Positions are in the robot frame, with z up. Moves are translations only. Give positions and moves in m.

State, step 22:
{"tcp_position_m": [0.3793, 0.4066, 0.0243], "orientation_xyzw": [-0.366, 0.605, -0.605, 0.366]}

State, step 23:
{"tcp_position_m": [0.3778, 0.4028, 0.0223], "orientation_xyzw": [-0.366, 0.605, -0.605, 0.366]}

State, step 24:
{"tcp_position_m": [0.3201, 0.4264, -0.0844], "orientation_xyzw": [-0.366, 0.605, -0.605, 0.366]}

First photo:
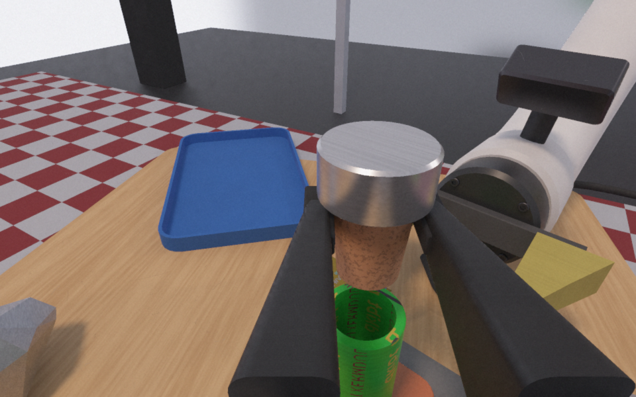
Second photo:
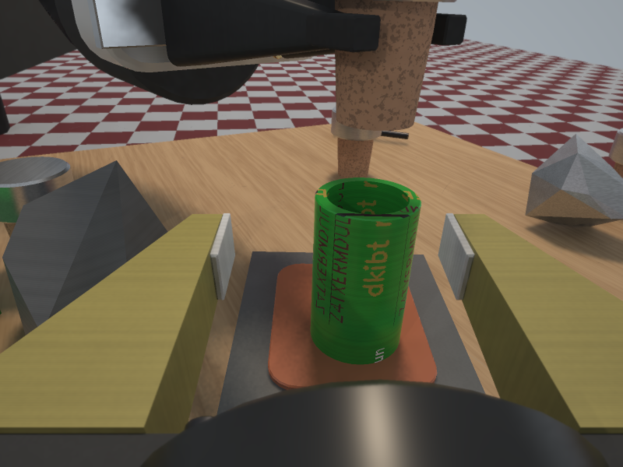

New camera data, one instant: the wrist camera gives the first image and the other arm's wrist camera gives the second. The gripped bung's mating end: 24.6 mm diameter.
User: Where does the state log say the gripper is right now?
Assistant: [0.3201, 0.4264, -0.0844]
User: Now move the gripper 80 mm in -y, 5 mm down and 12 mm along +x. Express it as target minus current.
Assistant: [0.0120, -0.0800, -0.0050]
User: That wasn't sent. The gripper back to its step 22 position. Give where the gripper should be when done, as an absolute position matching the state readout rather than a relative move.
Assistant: [0.3793, 0.4066, 0.0243]
